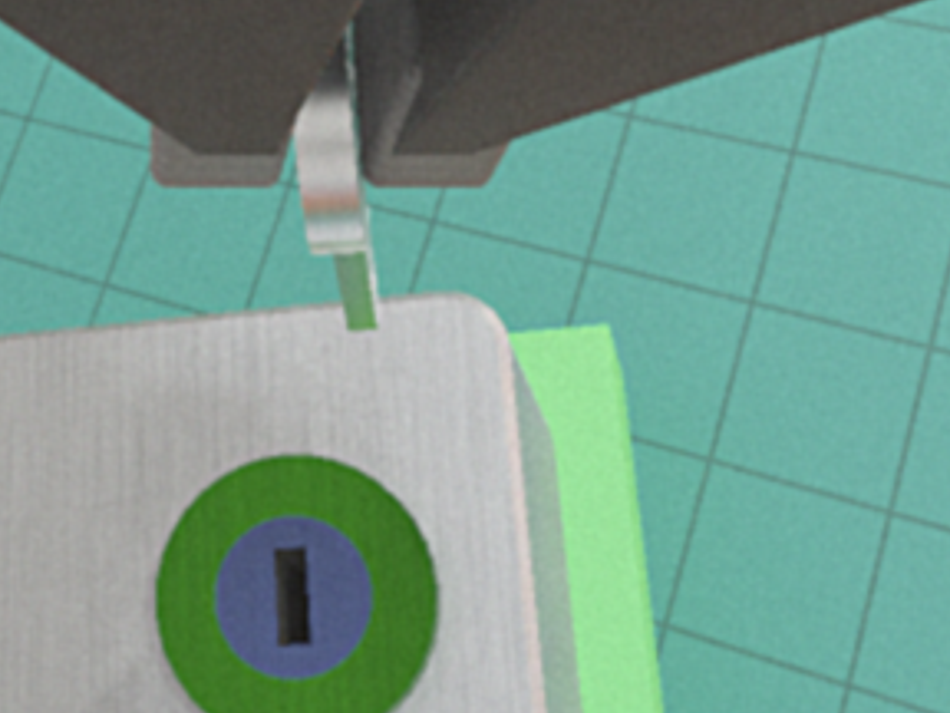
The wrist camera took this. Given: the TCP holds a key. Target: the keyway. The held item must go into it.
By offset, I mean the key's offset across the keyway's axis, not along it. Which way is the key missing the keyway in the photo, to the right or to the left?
It's missing it to the right.
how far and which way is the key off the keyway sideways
11.2 mm right
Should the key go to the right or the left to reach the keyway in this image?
The left
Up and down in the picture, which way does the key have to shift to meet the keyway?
Down
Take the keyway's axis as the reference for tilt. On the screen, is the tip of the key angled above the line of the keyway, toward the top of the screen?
No
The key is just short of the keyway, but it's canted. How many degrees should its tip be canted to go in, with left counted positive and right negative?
-8°
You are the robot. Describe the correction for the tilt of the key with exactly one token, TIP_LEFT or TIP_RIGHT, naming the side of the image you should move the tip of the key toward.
TIP_RIGHT
